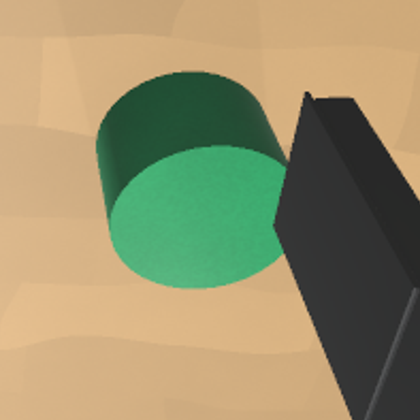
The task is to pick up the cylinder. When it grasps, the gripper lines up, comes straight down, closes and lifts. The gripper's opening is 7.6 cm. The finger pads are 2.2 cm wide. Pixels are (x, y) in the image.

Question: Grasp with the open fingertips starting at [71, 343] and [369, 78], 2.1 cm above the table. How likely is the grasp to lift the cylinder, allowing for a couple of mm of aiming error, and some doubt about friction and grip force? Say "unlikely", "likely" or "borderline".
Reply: borderline
